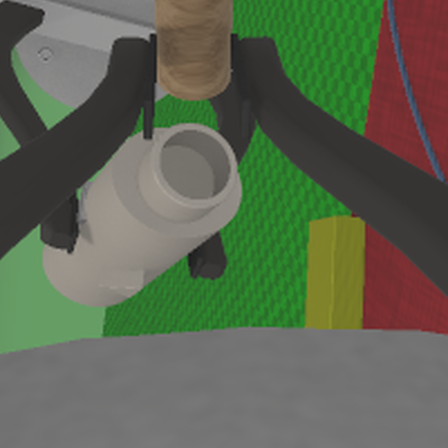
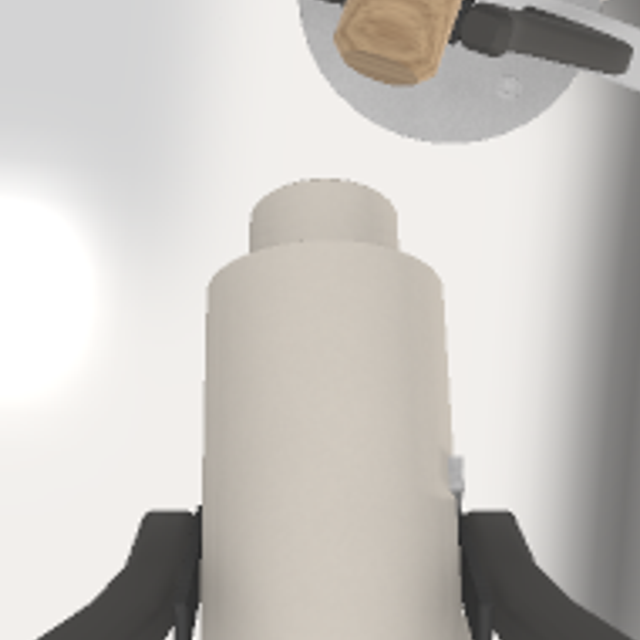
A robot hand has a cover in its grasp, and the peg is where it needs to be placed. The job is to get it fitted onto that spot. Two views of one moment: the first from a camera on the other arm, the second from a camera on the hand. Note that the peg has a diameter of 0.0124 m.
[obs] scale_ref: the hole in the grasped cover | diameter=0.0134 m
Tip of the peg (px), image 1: (193,81)
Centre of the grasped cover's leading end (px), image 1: (195,164)
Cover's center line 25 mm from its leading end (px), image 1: (154,205)
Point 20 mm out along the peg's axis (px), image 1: (193,161)
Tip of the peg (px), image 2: (379,68)
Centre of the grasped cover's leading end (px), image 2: (323,219)
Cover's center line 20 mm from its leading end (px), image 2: (326,379)
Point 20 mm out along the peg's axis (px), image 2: (320,231)
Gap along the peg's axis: 18 mm
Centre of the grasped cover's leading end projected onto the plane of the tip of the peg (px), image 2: (375,75)
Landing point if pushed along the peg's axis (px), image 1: (195,92)
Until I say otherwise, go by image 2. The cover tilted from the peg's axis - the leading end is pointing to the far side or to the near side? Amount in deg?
23° to the far side
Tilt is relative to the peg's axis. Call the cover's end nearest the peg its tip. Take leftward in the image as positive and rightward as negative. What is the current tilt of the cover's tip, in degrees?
17°
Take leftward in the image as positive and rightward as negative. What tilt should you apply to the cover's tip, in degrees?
-17°
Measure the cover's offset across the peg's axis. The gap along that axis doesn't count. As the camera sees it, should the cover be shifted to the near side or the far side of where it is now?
the near side
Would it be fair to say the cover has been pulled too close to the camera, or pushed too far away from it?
pushed
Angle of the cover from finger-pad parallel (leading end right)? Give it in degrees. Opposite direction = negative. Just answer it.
-1
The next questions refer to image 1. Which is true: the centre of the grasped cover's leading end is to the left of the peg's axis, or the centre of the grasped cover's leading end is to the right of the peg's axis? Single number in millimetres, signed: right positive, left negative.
0
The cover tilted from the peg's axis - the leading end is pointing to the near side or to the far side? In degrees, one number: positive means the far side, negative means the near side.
-21
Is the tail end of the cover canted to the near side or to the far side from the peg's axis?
Far side
